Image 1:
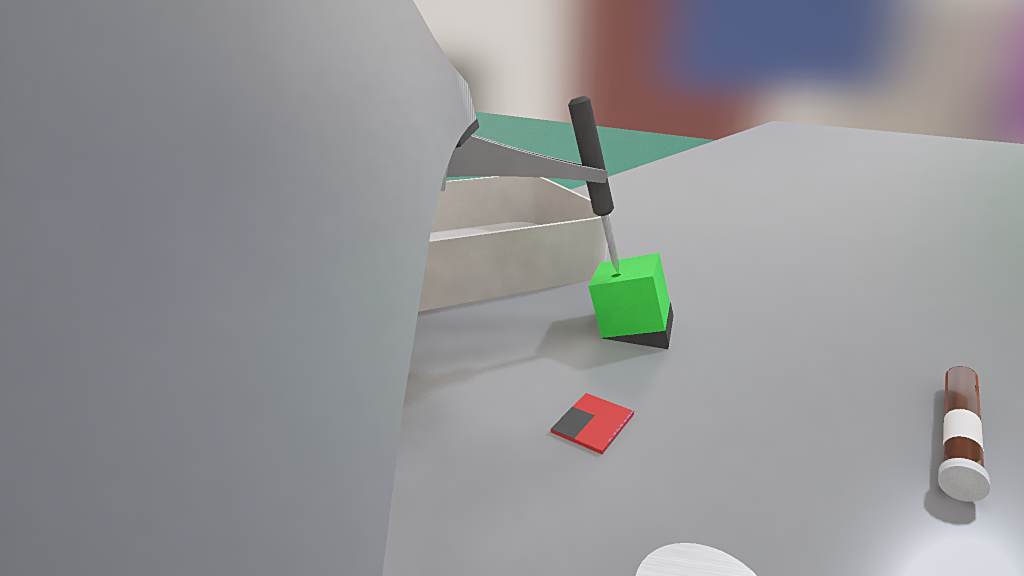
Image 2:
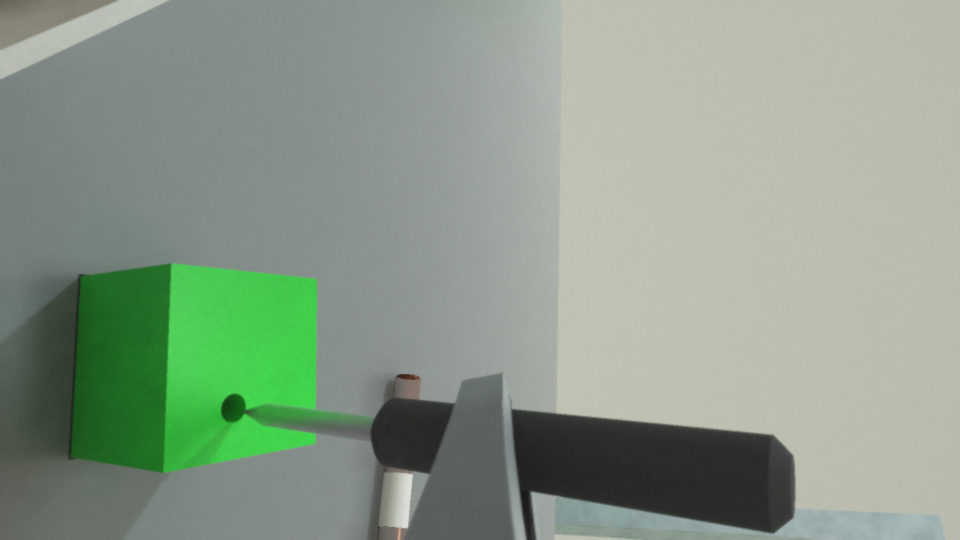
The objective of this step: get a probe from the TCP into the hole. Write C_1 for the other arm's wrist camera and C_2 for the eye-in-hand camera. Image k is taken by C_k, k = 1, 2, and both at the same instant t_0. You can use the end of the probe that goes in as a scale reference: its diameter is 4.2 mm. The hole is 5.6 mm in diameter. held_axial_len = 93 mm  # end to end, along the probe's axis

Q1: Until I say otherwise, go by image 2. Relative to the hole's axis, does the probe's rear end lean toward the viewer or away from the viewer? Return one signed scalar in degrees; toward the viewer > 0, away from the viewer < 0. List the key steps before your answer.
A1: Tip at [244, 411]
50 mm back along its center line: [466, 441]
If it were straight, that would be at [462, 426]
The difference has a component of 5.2 px away from the viewer
At about 3.63 px/mm, that's 5.2 / 3.63 = 1.4 mm
Its rear end leans asin(1.4 / 50) = 2° that way, so its tip points toward the viewer
Final answer: -2
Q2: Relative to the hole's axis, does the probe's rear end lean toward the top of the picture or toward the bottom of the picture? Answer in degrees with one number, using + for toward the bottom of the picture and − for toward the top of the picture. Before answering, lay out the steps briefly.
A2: Tip at [244, 411]
50 mm back along its center line: [466, 441]
If it were straight, that would be at [462, 426]
The difference has a component of 14.9 px toward the bottom of the picture
At about 6.92 px/mm, that's 14.9 / 6.92 = 2.2 mm
Its rear end leans asin(2.2 / 50) = 3° that way, so its tip points toward the top of the picture
Final answer: 3
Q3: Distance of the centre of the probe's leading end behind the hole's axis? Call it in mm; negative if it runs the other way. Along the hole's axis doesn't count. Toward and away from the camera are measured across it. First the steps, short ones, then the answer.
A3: Image 2: tip at [244, 411], hole at [233, 408]
Image 1: tip at [618, 273], hole at [615, 275]
Let g be the gap along the axis, d the offset away from image 2's camera, and s the offset downward in image 2
s ≈ 0.5 mm
In image 2 it looks 2.0 mm out along the axis: 0.6 g + 0.8 d = 2.0
In image 1 it looks 0.7 mm out along the axis: 0.94 g - 0.13 d - 0.31 s = 0.7
Solving: g = 1.1 mm, d = 1.6 mm
Final answer: 1.6
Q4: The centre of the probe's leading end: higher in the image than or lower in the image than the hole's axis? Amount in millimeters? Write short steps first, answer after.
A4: Tip at [244, 411], hole at [233, 408]
Gap along the axis ≈ 1.1 mm
Pushed straight in, it lands at [240, 411]
Its miss has a component of 2.7 px toward the bottom of the picture
Scale that way ≈ 5.39 px/mm
Offset = 2.7 / 5.39 = 0.5 mm
Final answer: 0.5 mm lower
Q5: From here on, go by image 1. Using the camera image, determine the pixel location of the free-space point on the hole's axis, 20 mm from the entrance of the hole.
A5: [607, 240]
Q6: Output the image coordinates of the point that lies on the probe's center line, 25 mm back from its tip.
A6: [608, 230]
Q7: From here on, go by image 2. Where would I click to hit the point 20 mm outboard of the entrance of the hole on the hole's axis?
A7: [307, 413]
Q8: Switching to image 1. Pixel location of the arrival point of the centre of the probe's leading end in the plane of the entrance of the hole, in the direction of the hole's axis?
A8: [618, 275]
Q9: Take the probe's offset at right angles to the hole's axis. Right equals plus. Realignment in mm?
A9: -1.4 mm
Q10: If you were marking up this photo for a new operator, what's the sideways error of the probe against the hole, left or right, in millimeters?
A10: Right, 1.4 mm
